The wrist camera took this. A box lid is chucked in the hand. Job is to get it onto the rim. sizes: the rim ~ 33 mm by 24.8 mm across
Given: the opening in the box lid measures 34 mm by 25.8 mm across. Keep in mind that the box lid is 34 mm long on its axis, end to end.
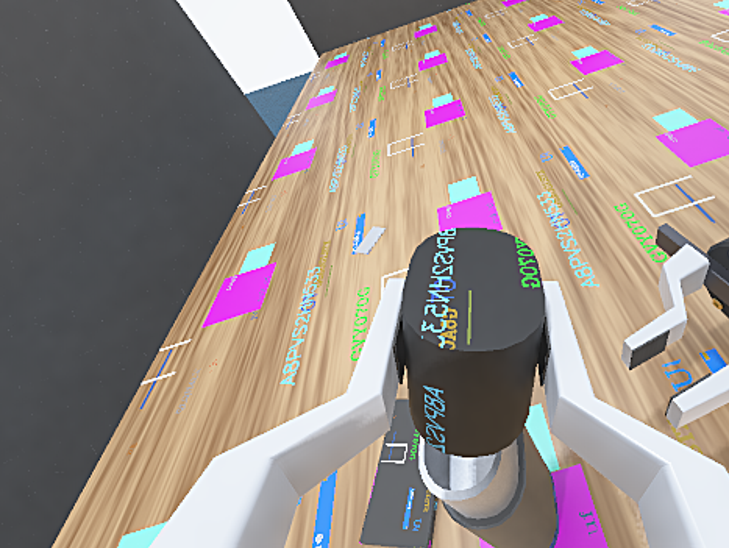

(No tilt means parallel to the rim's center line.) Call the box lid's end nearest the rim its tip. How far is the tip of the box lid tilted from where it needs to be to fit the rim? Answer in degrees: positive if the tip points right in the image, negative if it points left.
-17°
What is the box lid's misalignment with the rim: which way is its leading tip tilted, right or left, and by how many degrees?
Left, 17 degrees
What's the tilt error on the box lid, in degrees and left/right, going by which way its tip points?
17° left
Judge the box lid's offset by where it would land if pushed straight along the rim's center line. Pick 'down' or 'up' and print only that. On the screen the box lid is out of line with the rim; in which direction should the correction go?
down
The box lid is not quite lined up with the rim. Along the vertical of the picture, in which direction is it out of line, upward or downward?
Upward
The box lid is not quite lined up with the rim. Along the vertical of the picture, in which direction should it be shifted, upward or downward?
Downward
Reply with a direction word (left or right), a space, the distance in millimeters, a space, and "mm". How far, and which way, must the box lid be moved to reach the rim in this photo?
left 9.6 mm
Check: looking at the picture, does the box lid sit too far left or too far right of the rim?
Too far right
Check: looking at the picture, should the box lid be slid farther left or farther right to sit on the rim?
Farther left
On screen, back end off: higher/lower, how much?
Higher, 12°
